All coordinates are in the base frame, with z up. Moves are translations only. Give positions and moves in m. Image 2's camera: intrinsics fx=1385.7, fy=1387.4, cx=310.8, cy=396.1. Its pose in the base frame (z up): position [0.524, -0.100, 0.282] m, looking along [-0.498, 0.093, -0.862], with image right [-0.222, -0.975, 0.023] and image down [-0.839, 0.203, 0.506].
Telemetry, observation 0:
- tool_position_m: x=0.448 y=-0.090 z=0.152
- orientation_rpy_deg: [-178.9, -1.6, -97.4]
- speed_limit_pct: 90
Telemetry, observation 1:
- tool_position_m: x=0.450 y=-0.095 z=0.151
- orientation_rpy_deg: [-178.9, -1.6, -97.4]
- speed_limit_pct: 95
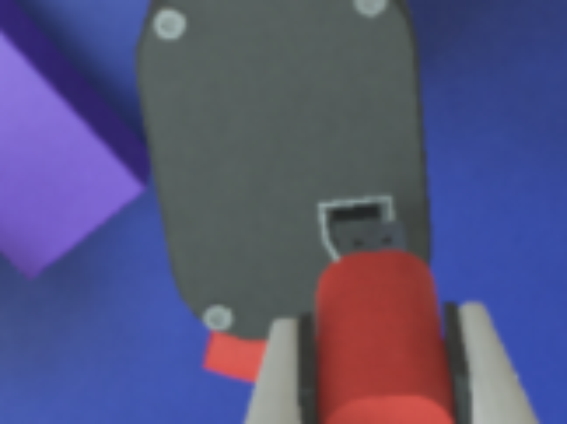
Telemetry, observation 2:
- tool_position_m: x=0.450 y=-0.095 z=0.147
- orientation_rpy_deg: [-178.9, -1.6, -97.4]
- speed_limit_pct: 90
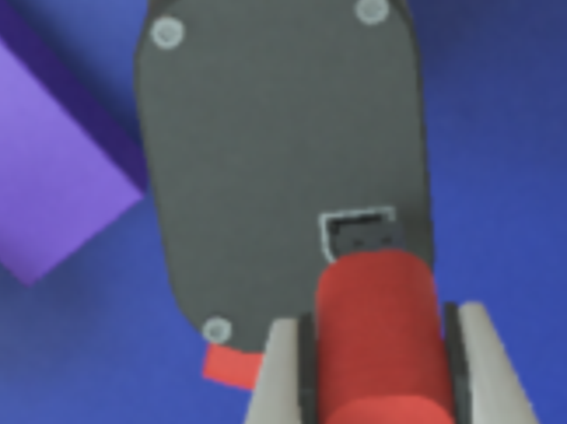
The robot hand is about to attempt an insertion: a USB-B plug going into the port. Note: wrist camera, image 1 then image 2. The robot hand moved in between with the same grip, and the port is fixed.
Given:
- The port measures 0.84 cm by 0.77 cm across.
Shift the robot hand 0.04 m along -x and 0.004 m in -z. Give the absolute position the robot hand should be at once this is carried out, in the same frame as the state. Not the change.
x=0.410 y=-0.095 z=0.143
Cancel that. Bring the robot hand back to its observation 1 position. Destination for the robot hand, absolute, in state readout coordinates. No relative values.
x=0.450 y=-0.095 z=0.151
